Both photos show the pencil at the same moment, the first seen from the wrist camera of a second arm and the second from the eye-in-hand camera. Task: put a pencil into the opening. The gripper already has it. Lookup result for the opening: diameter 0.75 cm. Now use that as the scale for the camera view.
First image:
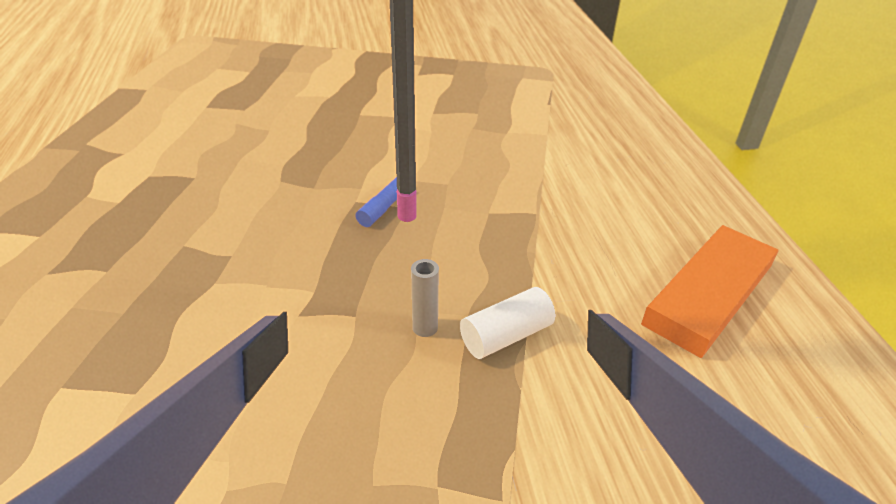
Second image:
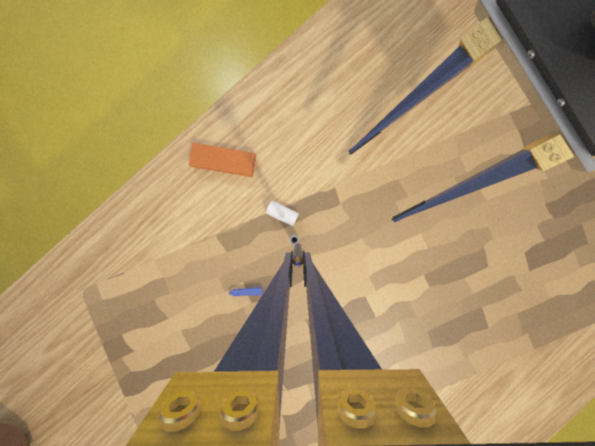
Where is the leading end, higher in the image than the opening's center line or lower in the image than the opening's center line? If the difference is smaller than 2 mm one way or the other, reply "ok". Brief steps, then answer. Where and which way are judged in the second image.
Leading end at (297, 246), opening at (294, 240)
Gap along the axis ≈ 25.8 mm
Pushed straight in, it lands at (297, 244)
Its miss has a component of 4.5 px down in the image
Scale that way ≈ 0.87 px/mm
Offset = 4.5 / 0.87 = 5.2 mm
Answer: Lower
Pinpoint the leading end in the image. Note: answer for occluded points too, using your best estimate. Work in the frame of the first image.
(407, 218)
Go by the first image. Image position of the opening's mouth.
(425, 268)
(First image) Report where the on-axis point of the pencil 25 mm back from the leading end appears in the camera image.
(405, 160)
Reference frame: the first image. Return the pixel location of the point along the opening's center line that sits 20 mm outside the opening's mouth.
(424, 229)
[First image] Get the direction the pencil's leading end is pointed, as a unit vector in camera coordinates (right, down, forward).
[-0.02, 0.76, 0.65]
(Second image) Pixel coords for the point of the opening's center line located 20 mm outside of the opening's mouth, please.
(294, 240)
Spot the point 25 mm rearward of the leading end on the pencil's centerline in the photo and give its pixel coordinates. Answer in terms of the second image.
(297, 248)
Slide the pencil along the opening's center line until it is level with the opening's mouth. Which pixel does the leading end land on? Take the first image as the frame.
(408, 269)
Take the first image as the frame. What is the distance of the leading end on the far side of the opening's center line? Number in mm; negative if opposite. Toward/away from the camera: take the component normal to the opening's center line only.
-0.3
